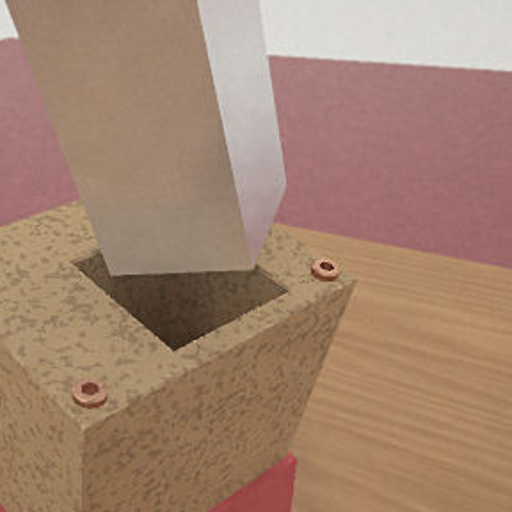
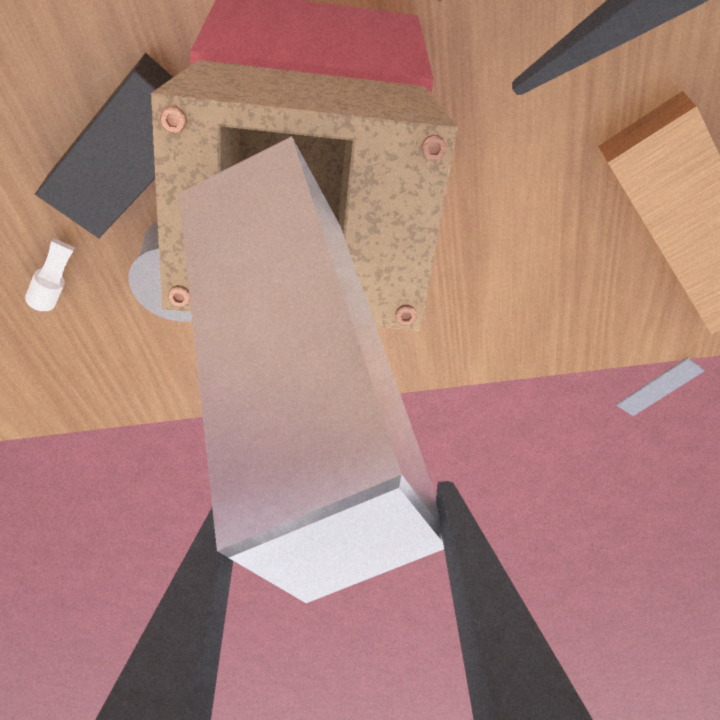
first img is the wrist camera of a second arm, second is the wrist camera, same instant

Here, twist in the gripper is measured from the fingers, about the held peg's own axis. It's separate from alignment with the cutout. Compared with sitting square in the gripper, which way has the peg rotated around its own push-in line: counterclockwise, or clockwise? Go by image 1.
It has rotated counterclockwise, by 22 degrees.
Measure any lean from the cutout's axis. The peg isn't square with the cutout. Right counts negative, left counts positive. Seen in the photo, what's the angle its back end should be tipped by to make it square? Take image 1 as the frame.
-22°
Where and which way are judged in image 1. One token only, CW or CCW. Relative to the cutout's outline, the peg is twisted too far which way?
CCW
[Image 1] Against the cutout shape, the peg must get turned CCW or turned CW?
CW
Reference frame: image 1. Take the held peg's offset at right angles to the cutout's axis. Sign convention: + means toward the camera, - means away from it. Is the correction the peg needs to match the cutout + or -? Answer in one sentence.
The correction is +.
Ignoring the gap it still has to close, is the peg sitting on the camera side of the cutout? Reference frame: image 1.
No
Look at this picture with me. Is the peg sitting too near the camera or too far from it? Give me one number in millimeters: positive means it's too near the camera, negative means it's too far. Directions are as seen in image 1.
-3.6 mm
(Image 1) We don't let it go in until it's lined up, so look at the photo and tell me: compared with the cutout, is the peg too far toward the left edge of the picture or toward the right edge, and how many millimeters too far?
Toward the right edge, 3.0 mm
